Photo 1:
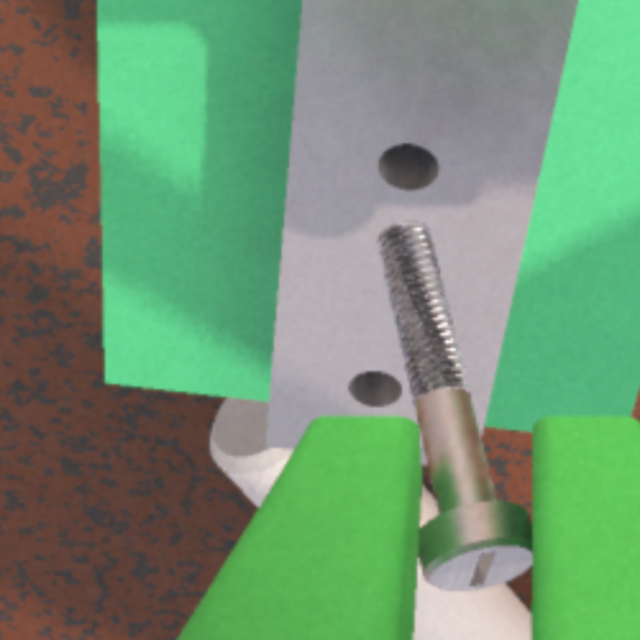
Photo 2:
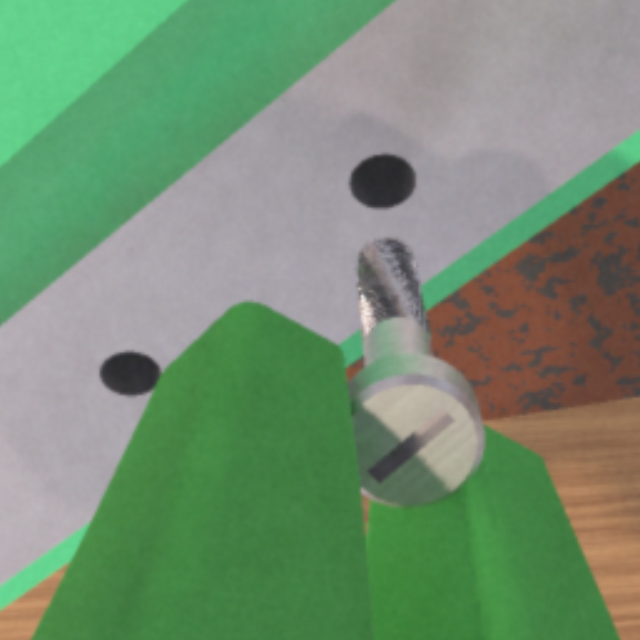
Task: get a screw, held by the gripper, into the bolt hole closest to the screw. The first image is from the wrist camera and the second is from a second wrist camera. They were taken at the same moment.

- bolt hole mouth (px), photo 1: [408, 167]
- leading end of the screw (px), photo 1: [403, 235]
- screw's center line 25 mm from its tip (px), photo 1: [478, 552]
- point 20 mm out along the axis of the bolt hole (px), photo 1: [391, 361]
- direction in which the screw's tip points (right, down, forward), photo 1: [-0.23, -0.85, 0.47]
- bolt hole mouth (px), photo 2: [382, 181]
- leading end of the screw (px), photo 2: [386, 264]
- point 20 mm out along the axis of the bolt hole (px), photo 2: [409, 389]
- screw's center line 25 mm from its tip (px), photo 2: [409, 435]
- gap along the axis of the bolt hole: 8 mm
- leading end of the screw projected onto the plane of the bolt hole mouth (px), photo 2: [376, 186]
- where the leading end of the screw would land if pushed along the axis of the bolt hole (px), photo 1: [409, 161]

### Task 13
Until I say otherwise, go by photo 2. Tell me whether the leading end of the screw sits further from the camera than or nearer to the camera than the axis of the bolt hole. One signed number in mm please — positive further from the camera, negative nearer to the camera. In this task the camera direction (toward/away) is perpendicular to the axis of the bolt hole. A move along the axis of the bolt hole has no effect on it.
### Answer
0

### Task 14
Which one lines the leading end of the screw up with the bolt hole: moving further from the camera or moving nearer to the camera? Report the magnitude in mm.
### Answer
0 mm

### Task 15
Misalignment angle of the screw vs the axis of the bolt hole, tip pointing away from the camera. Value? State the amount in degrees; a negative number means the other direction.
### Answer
20

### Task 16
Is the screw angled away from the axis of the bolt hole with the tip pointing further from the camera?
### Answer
yes

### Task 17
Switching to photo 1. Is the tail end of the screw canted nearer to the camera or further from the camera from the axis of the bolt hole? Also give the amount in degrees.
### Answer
further, 13°

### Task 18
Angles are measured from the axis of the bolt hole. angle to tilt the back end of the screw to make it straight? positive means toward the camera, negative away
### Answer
+13°

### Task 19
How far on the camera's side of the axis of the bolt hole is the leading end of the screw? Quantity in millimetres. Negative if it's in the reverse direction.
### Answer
1
